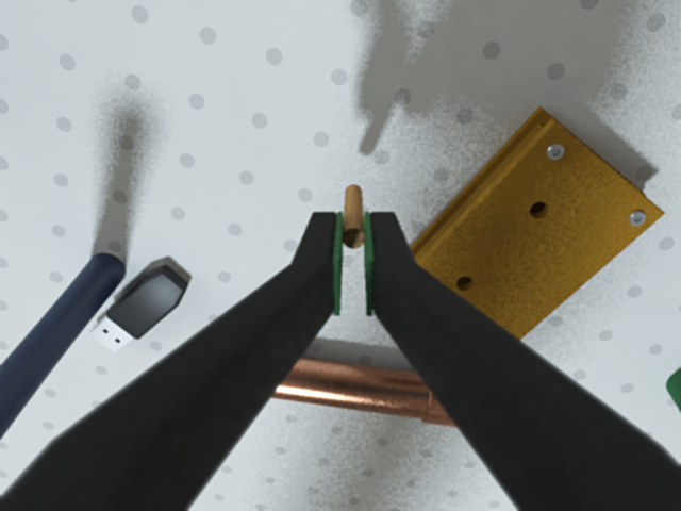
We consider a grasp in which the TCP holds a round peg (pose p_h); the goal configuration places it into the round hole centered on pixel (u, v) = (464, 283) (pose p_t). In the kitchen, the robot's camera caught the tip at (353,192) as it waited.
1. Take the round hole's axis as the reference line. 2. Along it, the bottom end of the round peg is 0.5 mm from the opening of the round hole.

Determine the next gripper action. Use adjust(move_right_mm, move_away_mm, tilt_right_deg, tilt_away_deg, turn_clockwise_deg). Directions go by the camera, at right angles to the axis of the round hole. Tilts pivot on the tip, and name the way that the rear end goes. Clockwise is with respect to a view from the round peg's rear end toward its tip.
adjust(28.5, 33.3, -3, 7, 0)
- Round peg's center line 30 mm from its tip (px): (353,228)
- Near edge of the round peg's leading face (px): (352,184)
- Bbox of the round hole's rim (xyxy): [456, 276, 473, 290]
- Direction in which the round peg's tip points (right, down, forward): [0.02, -0.37, 0.93]
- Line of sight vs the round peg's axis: 15.6°
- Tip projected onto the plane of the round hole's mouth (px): (353,192)
